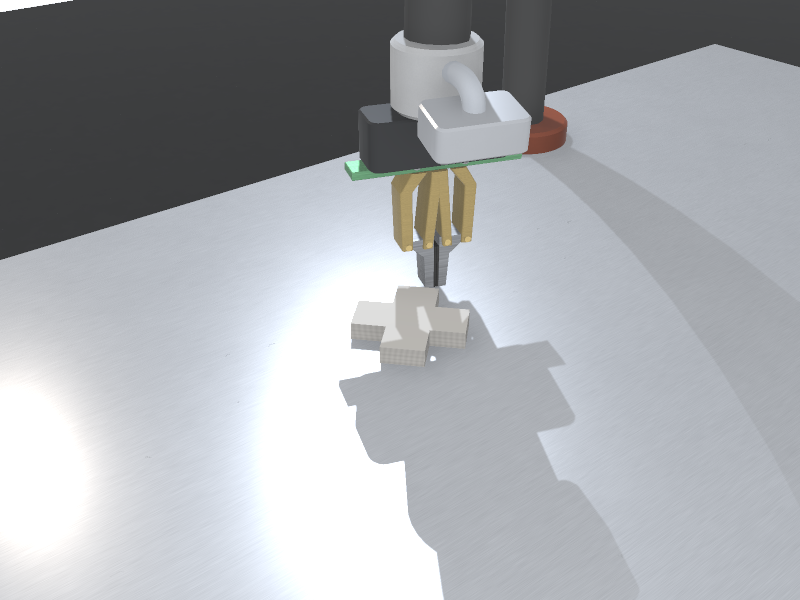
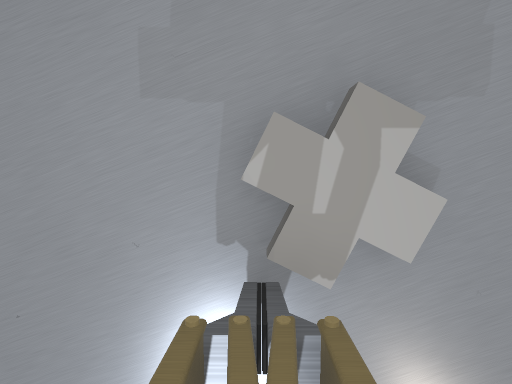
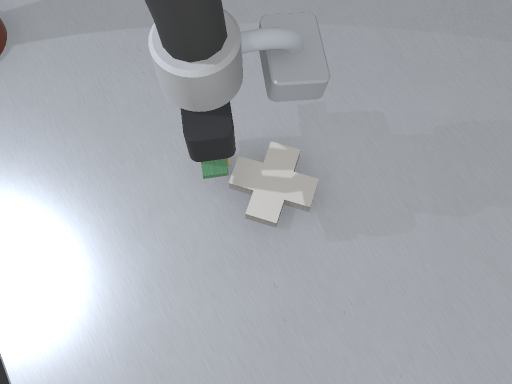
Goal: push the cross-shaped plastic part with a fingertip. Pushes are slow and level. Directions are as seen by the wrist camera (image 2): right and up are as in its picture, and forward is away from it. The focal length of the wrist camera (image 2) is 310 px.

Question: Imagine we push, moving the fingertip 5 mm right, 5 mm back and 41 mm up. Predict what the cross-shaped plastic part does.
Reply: It slides, and turns clockwise by about 25° (seen from above).

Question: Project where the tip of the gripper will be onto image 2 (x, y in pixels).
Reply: (274, 208)

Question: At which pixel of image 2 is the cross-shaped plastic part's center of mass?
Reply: (340, 187)
